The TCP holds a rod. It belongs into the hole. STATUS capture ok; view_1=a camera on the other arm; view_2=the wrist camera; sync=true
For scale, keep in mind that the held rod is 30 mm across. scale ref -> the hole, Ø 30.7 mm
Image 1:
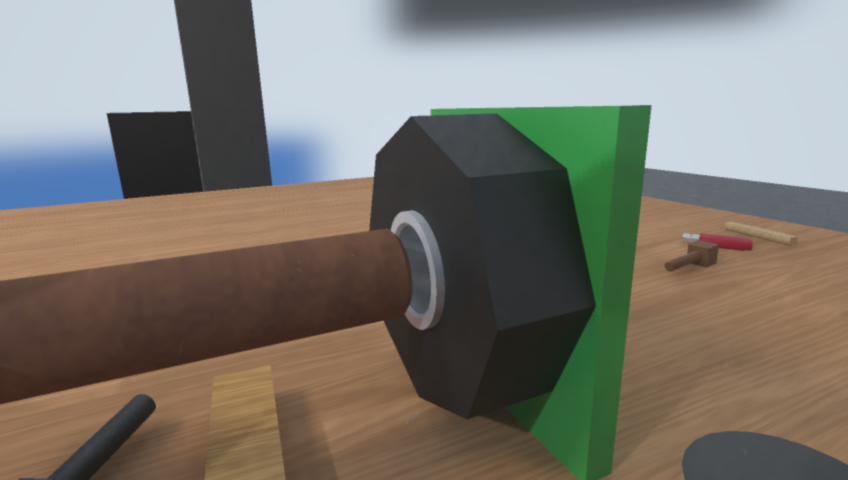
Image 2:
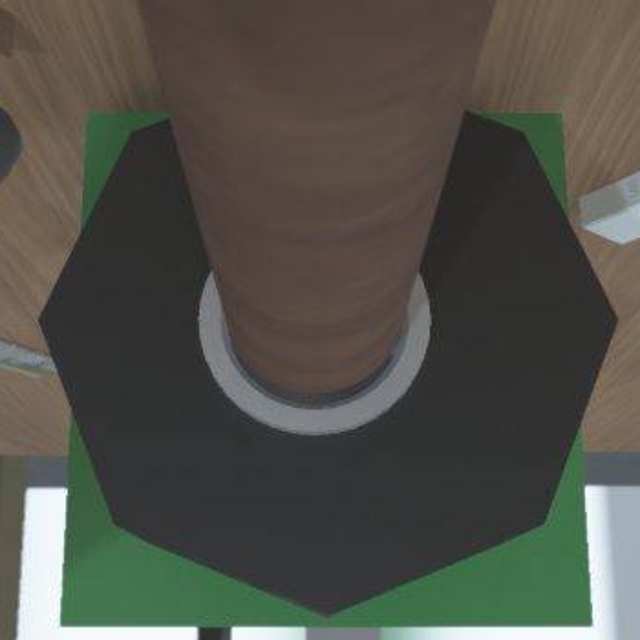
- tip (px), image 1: [397, 271]
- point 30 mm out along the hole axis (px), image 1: [322, 285]
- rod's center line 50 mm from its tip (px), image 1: [239, 299]
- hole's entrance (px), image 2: [314, 318]
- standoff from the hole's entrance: 5 mm
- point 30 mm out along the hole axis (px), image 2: [315, 248]
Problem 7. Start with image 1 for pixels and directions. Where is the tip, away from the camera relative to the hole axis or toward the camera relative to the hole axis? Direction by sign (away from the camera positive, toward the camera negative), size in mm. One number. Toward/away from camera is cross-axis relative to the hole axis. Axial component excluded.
0
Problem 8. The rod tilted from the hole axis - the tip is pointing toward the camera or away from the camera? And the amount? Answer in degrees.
0°
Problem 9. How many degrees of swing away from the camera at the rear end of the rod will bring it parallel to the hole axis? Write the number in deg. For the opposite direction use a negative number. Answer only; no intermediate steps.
0
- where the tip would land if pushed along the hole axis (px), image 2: [314, 319]
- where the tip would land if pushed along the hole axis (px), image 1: [410, 269]
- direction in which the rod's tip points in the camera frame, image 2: [0.00, 0.20, 0.98]
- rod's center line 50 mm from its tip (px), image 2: [315, 165]
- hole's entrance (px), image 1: [410, 270]
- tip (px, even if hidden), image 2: [314, 310]
